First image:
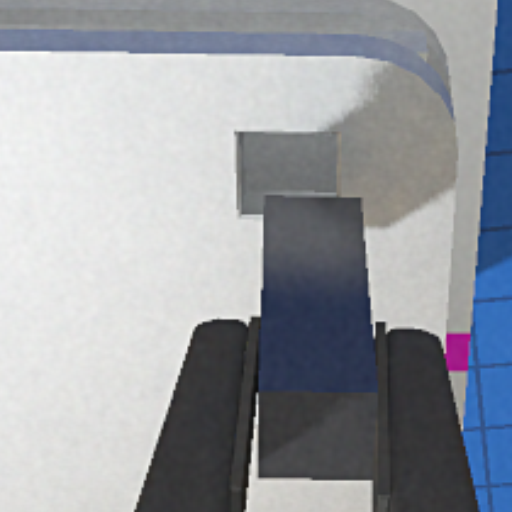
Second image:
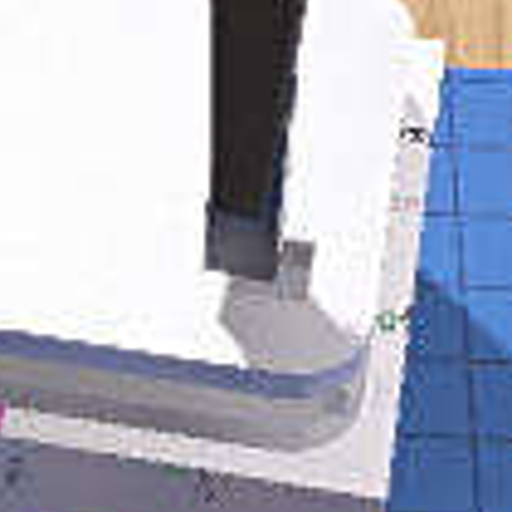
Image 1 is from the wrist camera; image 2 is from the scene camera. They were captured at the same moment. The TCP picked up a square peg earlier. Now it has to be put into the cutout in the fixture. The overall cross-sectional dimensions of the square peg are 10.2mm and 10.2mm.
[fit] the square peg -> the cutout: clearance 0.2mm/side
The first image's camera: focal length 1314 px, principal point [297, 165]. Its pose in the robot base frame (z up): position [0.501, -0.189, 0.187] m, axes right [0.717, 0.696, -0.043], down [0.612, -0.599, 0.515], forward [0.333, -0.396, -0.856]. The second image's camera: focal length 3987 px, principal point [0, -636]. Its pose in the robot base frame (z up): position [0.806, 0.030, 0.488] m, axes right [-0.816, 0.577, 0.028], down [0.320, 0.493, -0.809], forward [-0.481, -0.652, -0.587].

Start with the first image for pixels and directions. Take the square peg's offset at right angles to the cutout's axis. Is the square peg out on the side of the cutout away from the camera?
Yes
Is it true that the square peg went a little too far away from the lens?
Yes
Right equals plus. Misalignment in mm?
3 mm
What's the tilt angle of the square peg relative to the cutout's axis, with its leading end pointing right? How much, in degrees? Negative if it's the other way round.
-3
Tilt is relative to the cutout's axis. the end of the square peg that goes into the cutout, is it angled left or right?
left
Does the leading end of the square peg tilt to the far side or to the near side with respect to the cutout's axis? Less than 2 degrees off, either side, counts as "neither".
neither
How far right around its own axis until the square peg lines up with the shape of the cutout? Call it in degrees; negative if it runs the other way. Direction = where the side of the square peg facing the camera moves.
-2
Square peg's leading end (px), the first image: [311, 236]
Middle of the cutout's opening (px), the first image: [288, 176]
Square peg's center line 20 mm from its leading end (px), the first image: [314, 356]
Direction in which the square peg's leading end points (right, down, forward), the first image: [-0.01, -0.52, 0.85]
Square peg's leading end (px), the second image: [244, 247]
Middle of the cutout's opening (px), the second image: [272, 265]
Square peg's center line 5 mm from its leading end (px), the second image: [246, 223]
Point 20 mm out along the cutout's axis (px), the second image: [282, 164]
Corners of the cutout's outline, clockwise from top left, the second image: [239, 230], [315, 242], [306, 300], [229, 288]
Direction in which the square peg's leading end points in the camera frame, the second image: [-0.02, 0.78, 0.62]
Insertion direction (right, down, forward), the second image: [-0.03, 0.81, 0.59]
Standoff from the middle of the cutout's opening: 6 mm
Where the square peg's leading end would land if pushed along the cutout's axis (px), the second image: [241, 275]
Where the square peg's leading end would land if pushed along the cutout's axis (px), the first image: [312, 208]
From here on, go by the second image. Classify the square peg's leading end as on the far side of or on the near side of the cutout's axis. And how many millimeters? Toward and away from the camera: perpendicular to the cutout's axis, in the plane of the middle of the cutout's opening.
2 mm to the near side
